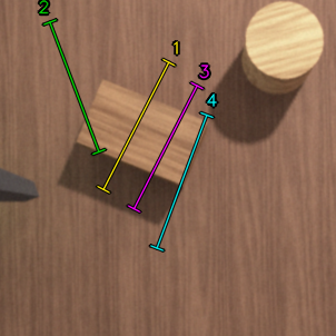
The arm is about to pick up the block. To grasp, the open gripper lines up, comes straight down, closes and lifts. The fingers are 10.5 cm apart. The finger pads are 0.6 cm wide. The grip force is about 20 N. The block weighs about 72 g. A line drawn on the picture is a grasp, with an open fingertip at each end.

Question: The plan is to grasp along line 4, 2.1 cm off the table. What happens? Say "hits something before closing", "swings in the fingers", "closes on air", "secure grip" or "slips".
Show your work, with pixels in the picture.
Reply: Open fingertips: [157, 248] and [206, 115]
Way in: clear.
The fingers overlap it by 0.9 cm from their tips.
They meet a corner or a slope.
That's too steep for friction to hold.
Answer: slips
